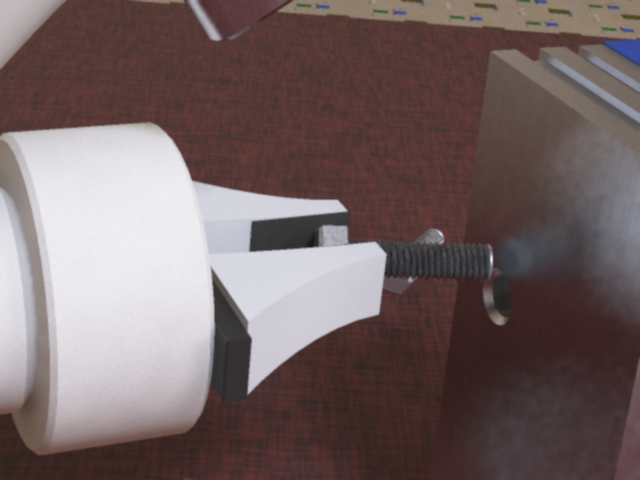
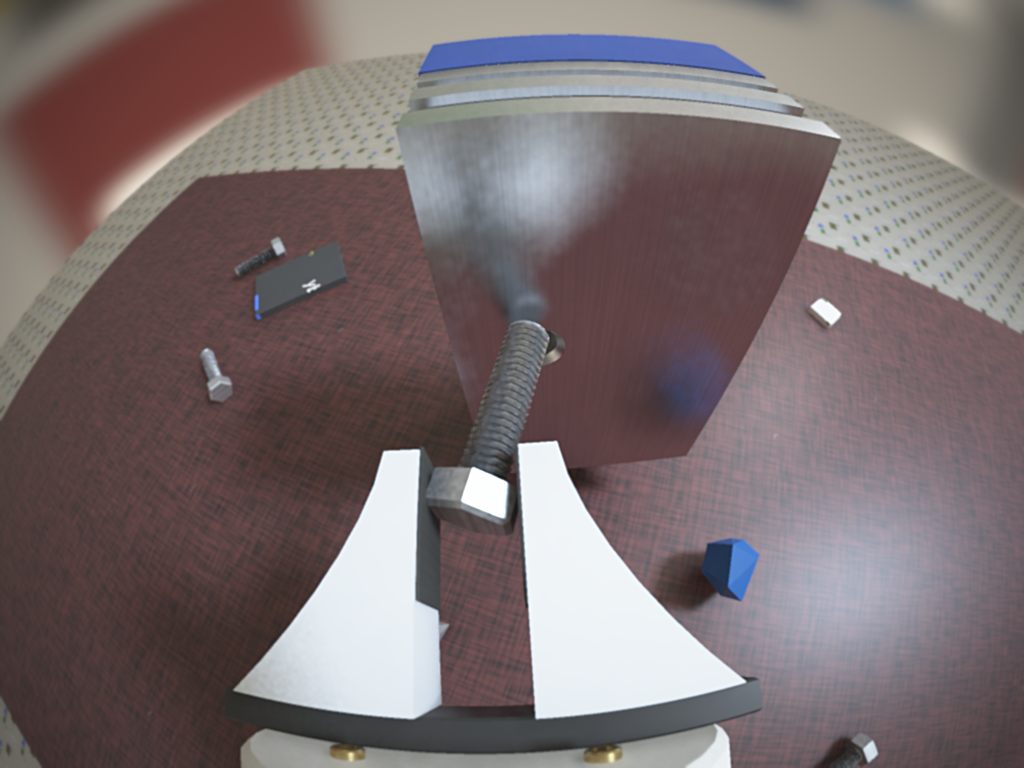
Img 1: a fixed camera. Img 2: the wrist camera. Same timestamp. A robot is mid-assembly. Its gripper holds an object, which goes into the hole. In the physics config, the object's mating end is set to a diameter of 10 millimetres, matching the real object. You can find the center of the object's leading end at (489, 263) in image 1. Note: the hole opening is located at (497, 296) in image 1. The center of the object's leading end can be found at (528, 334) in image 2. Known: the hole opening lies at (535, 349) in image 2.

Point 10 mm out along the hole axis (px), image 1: (462, 300)
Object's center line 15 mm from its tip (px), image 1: (431, 260)
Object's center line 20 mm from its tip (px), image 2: (504, 408)
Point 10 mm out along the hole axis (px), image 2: (538, 382)
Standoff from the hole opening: 3.0 mm
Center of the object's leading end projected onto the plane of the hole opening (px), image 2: (527, 324)
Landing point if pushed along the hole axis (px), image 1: (499, 261)
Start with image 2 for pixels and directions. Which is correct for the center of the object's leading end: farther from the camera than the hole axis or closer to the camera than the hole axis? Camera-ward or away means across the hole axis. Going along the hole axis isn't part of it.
Closer
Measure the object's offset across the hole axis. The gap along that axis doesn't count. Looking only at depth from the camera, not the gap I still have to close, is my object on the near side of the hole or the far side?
It's on the near side.
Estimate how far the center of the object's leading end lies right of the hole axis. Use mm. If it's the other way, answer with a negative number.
-1.3
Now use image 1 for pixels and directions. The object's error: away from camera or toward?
Toward the camera.
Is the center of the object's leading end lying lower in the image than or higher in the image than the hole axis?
Higher
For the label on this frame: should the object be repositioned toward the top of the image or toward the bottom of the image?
Bottom
